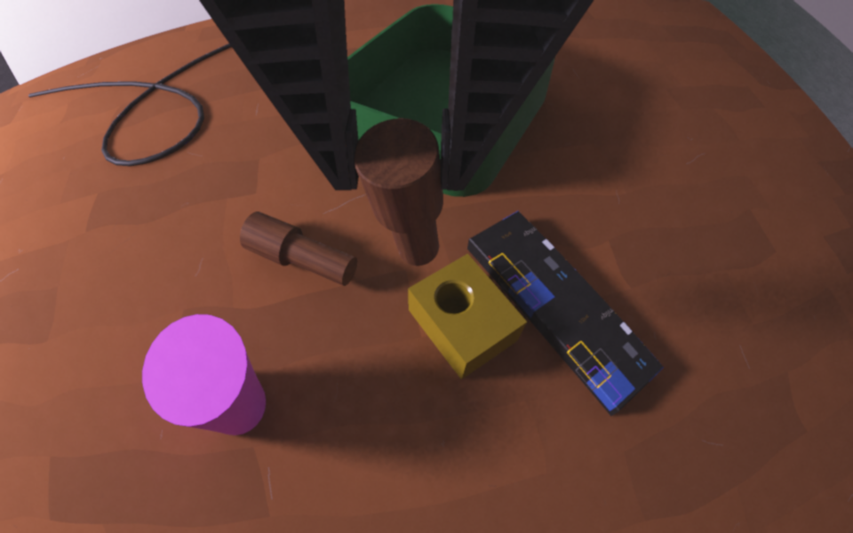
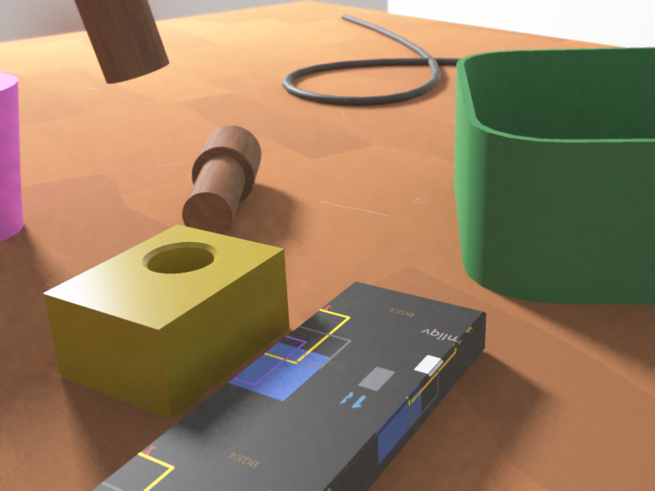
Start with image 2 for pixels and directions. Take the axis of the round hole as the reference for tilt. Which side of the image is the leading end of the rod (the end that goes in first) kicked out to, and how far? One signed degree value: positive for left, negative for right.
-13°
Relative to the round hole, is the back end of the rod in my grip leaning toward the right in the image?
No
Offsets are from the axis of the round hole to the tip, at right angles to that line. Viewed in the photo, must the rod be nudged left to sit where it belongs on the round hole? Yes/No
No
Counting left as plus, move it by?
-4 mm
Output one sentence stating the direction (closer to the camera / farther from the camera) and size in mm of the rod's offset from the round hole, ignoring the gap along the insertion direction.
The rod is 17 mm farther from the camera.
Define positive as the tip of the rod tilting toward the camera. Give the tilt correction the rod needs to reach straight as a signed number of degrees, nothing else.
-4
